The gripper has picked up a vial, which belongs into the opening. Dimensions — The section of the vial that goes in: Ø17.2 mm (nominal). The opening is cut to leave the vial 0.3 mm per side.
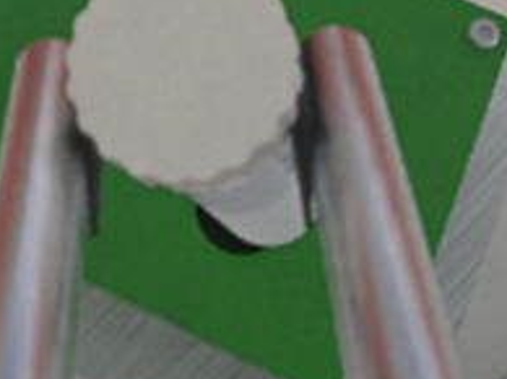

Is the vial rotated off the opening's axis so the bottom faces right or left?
right

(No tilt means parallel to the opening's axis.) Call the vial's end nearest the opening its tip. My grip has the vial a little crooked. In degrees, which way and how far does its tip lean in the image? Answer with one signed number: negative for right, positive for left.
-7°

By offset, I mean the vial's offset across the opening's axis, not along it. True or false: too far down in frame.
True

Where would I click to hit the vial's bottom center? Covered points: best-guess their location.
[268, 188]

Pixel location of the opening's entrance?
[241, 205]

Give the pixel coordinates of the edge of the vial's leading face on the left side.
[219, 189]

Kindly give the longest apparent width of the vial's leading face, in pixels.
102 px

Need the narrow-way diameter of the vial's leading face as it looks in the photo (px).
97 px

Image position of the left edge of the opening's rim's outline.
[194, 205]

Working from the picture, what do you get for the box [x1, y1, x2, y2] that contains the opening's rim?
[194, 156, 288, 254]

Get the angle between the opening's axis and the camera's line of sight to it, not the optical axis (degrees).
7 degrees

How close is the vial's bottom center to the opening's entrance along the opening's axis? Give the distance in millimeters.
Unclear from nearly end-on: roughly 41 to 67 mm. A look from the side would settle it.

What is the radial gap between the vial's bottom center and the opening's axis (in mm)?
4.0 mm
